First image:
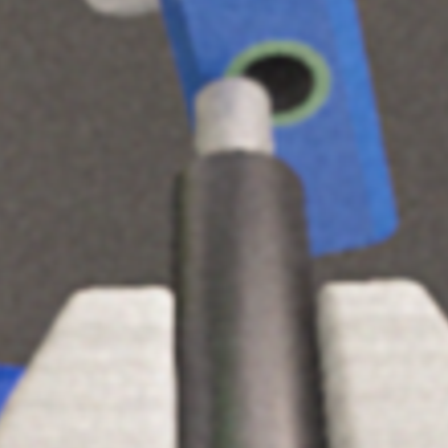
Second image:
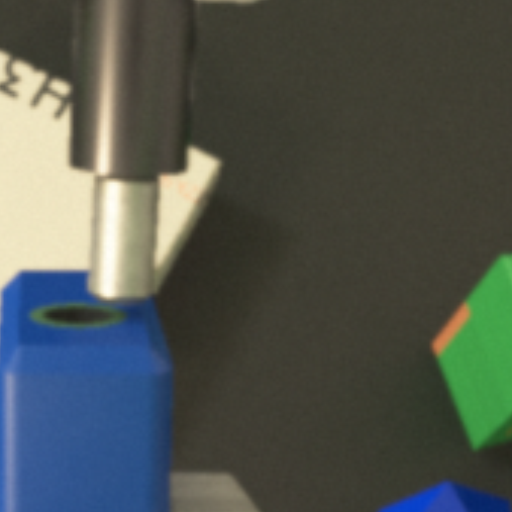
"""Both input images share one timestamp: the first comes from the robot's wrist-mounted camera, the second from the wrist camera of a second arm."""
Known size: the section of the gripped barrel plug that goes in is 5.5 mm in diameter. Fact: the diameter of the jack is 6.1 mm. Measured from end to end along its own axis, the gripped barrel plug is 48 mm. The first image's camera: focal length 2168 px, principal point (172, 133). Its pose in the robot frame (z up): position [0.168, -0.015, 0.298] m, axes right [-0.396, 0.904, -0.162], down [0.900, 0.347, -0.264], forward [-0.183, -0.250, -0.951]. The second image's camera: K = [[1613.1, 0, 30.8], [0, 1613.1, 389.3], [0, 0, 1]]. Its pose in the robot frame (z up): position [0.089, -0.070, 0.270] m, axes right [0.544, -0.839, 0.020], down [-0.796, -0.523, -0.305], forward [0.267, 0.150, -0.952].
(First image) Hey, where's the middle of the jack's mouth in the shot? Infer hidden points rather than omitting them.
(276, 83)
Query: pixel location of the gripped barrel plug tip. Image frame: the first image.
(231, 100)
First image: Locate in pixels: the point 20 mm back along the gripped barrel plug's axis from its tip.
(242, 289)
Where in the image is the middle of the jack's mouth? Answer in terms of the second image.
(78, 315)
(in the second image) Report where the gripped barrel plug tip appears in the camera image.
(120, 300)
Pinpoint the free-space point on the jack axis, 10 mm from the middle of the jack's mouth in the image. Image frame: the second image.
(79, 197)
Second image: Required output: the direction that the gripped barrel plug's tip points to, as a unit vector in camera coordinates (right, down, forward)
[-0.04, 0.96, 0.26]
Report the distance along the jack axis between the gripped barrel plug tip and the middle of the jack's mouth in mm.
1.4 mm
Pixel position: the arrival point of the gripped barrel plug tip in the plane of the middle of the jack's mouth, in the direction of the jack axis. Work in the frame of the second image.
(120, 316)
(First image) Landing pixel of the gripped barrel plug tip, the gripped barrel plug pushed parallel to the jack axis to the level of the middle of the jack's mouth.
(230, 88)
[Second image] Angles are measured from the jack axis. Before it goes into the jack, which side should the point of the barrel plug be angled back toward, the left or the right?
It should be angled back toward the right.
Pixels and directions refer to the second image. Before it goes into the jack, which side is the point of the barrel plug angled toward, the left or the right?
It's angled toward the left.
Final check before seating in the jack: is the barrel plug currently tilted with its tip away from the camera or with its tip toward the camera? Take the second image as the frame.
It is tilted with its tip 2° toward the camera.
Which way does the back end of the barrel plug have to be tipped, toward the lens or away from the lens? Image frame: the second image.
Toward the lens
